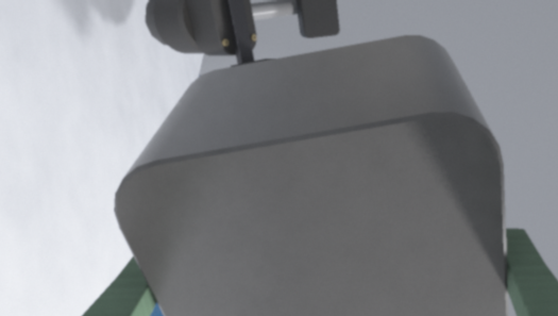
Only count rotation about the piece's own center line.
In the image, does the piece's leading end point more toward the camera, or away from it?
away

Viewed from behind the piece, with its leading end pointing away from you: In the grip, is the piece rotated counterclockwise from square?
yes
